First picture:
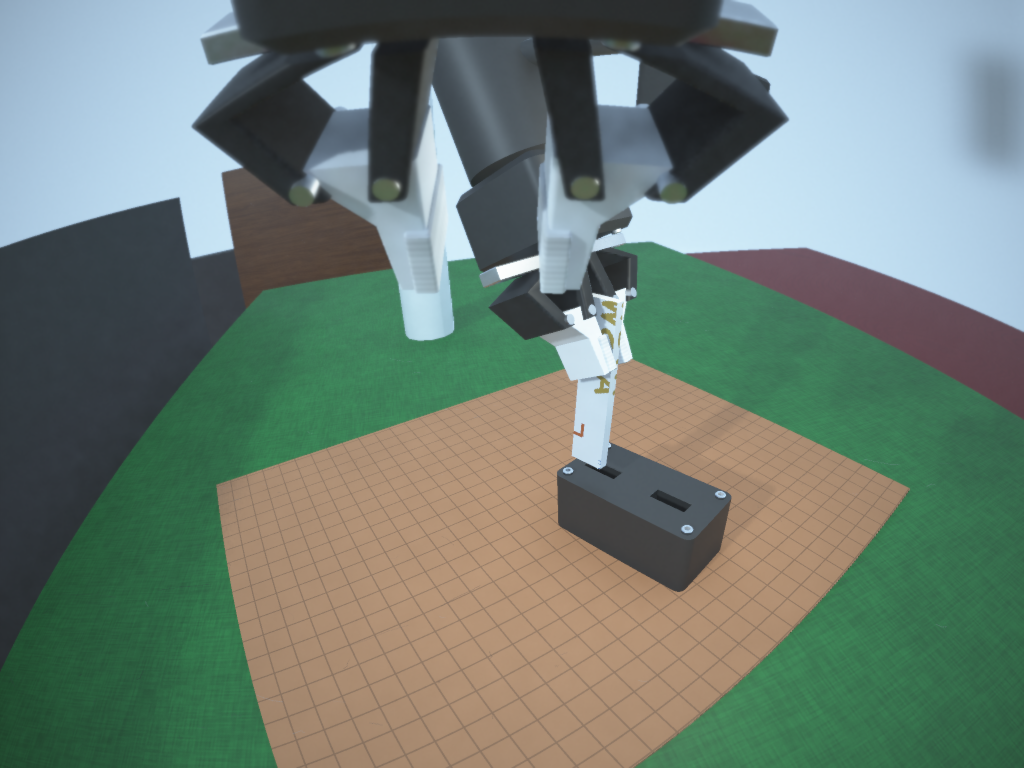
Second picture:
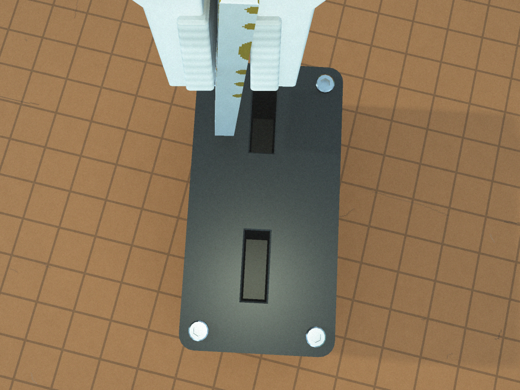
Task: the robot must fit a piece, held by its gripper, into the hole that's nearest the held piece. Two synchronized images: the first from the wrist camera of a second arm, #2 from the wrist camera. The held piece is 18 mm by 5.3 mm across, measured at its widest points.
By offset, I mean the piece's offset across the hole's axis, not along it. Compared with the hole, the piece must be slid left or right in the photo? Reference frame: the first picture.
Right
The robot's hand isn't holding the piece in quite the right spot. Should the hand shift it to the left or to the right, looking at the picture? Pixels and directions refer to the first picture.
It should shift it to the right.
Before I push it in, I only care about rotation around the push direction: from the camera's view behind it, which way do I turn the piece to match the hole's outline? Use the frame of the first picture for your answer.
Clockwise
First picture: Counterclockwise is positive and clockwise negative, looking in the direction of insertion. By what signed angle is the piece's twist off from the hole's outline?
+3°
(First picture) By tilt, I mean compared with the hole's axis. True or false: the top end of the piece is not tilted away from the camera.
False
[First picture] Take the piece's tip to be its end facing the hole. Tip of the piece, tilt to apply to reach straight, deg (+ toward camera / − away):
-2°
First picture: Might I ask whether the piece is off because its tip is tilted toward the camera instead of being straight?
Yes
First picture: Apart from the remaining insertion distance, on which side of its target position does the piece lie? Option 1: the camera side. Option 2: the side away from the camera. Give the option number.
1
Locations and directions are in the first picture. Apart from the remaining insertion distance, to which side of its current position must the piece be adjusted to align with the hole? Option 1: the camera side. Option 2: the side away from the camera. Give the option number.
2
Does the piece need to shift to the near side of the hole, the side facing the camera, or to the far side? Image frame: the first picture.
far
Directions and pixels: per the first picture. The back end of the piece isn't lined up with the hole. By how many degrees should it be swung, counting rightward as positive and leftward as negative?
-5°
